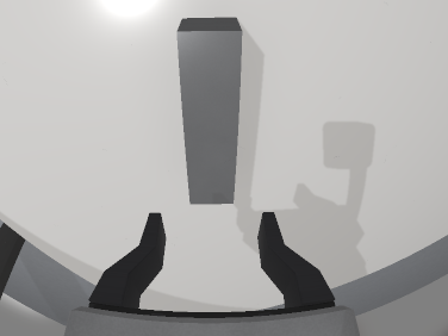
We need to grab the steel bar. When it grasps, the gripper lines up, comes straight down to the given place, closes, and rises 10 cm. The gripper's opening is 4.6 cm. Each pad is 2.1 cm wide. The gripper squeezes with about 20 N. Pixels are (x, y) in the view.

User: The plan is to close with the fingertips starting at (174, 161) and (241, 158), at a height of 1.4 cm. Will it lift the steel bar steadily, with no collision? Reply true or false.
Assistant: false
